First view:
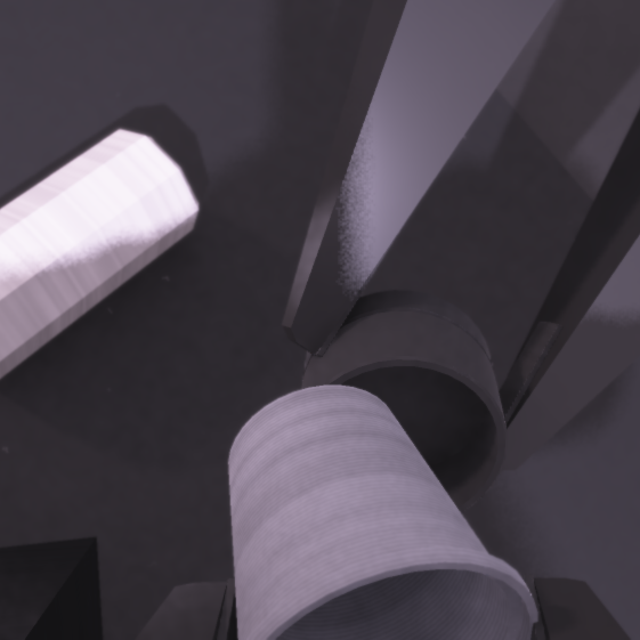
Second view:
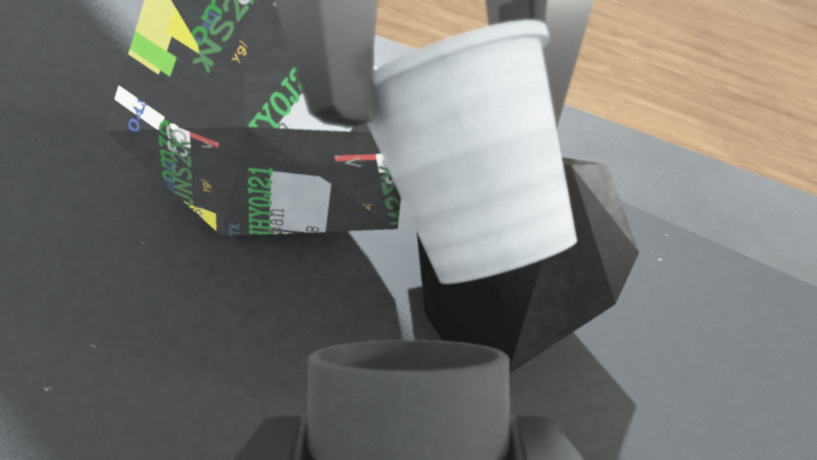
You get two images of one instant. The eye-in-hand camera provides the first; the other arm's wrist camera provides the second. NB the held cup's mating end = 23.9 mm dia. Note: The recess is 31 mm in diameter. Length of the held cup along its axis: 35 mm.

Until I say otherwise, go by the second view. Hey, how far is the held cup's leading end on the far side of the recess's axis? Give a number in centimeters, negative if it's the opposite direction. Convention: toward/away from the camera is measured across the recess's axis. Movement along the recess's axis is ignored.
0.0
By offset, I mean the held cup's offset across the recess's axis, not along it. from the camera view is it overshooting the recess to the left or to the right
to the right
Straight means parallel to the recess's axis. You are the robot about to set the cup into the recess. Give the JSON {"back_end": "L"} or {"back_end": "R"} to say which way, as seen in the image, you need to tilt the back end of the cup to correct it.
{"back_end": "R"}
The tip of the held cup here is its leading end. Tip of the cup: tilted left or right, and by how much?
Right by 18°
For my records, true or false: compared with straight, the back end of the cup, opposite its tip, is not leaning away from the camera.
True
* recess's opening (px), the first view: [401, 448]
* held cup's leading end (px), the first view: [315, 452]
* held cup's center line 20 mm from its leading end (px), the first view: [354, 566]
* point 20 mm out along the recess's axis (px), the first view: [405, 535]
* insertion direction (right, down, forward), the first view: [-0.01, -0.47, 0.88]
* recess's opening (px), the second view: [408, 353]
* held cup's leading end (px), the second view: [507, 260]
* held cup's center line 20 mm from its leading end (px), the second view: [471, 147]
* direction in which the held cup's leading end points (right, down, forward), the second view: [0.31, 0.95, 0.03]
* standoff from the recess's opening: 1.6 cm
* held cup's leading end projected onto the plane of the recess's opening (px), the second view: [507, 355]
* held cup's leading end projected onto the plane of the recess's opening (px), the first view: [321, 389]
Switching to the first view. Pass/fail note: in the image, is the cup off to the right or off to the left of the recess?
Off to the left
